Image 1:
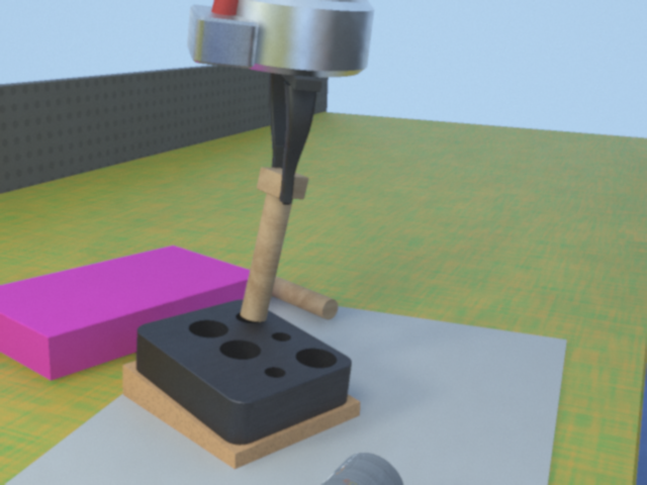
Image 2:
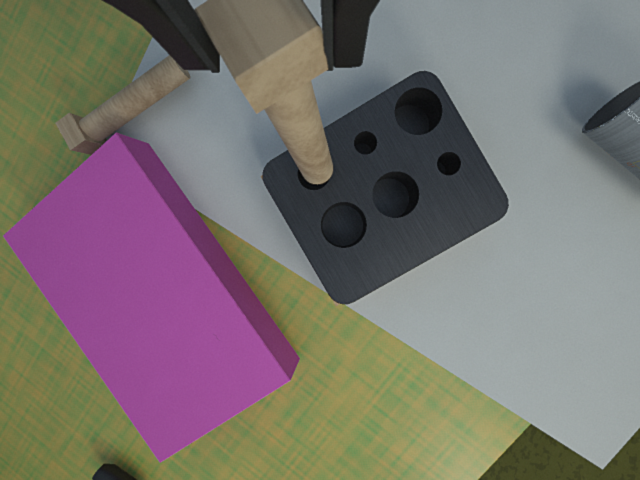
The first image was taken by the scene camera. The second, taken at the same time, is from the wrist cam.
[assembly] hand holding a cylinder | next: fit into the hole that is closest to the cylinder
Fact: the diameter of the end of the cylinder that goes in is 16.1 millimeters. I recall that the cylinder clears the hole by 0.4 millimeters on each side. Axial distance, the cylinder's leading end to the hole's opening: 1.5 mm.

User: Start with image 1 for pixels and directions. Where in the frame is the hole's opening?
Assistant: (249, 317)
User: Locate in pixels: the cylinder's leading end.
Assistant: (253, 316)
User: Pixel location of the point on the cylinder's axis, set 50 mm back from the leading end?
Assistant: (270, 238)
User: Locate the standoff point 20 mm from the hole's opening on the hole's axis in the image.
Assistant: (251, 287)
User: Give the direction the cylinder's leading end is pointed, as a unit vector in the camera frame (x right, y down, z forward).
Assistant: [-0.22, 0.95, 0.23]
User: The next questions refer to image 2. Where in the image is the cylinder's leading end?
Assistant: (317, 168)
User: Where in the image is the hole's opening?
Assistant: (313, 173)
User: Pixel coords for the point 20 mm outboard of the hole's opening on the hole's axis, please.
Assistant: (310, 165)
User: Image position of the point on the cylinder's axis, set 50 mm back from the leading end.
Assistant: (296, 118)
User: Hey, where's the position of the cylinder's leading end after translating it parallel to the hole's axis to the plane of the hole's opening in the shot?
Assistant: (317, 169)
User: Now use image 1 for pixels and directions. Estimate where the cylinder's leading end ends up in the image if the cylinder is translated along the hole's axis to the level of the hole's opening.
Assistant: (253, 318)
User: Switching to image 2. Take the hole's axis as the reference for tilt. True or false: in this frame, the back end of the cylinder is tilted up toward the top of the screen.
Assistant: True
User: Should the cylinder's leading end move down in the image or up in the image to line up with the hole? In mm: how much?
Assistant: down, 2.2 mm
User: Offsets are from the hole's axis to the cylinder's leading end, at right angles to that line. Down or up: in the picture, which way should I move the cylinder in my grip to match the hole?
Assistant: down
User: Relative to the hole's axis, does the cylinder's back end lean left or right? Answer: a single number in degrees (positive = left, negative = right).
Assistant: 5
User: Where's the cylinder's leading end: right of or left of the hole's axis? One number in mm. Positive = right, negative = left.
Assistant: 1.9
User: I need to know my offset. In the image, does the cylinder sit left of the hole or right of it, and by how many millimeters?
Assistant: Right of it, 1.9 mm
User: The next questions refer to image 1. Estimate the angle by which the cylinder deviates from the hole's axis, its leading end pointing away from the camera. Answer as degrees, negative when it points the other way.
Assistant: -6
